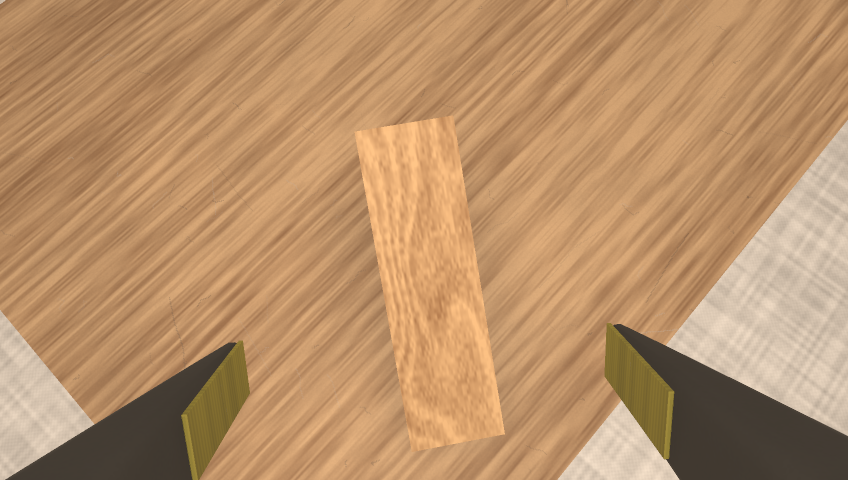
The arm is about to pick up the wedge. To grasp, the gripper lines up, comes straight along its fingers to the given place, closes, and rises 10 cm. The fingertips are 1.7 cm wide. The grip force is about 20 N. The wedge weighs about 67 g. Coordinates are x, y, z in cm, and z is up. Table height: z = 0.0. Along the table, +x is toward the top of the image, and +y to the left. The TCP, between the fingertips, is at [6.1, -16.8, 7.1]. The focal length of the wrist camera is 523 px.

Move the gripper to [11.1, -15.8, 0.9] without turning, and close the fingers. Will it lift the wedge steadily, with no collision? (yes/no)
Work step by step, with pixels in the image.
Open fingertips: [284, 253] and [524, 242]
Their height above the table: 0.9 cm
Way in: clear.
The fingers overlap it by 2.6 cm from their tips.
Width at the pads: 3.8 cm
Once gripped, the pads press on it head-on.
Weight: about 67 g
Center of mass: [424, 250]
The pads can hold that.
Answer: yes

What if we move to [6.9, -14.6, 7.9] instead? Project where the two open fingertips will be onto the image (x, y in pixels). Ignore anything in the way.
[157, 335] and [530, 318]

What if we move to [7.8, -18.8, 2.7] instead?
[342, 324] and [616, 311]

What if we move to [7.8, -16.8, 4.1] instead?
[281, 319] and [573, 305]

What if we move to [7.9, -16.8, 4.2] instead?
[279, 317] and [573, 304]

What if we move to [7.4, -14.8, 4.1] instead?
[221, 332] and [516, 318]

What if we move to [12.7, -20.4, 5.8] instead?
[381, 169] and [678, 155]

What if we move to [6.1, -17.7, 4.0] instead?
[302, 370] and [601, 356]
